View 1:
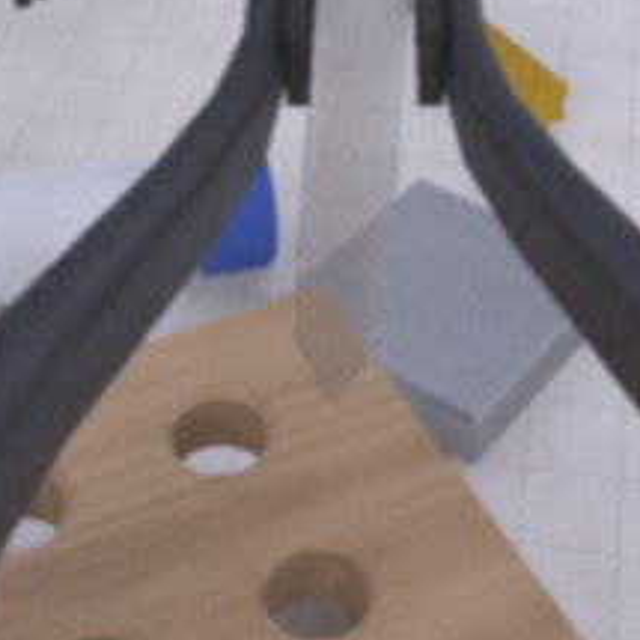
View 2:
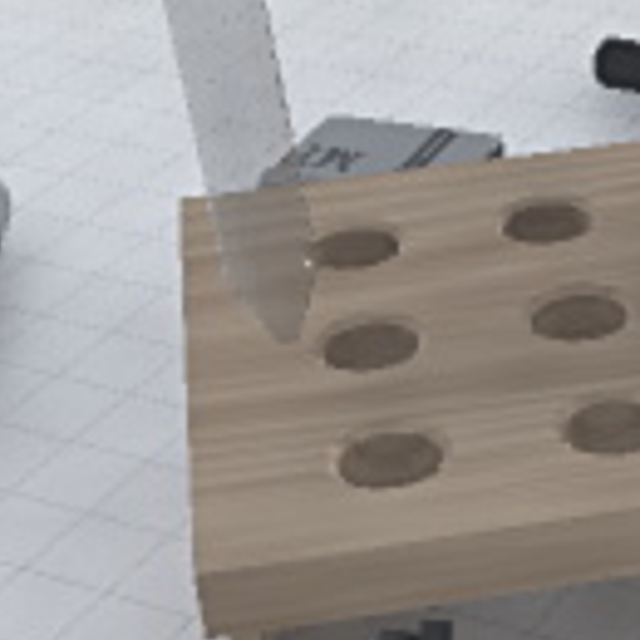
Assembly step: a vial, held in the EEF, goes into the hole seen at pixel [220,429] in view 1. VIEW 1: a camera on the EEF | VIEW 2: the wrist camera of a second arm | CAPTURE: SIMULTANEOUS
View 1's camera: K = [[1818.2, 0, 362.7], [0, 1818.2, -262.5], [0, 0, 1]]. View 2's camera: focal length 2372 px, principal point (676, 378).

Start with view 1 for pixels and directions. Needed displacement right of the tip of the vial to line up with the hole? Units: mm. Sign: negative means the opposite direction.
-12.0
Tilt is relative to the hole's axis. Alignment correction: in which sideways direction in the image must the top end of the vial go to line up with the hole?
Left
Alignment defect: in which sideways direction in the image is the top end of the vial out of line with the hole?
Right
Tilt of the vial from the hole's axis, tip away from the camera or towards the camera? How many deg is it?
towards, 3°
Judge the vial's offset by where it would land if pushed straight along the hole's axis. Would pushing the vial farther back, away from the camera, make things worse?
No
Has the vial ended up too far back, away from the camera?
No
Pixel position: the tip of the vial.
(332, 394)
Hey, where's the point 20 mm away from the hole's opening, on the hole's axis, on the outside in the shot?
(220, 284)
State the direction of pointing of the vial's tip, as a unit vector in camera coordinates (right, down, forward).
[-0.07, 0.93, 0.35]
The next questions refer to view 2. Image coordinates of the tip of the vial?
(287, 339)
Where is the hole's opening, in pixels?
(389, 453)
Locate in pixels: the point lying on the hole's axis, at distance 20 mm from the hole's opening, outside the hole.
(367, 283)
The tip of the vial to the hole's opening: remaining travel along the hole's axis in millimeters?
9.5 mm
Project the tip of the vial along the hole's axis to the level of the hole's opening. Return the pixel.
(299, 416)
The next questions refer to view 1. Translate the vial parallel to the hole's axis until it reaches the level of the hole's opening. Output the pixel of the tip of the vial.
(330, 462)
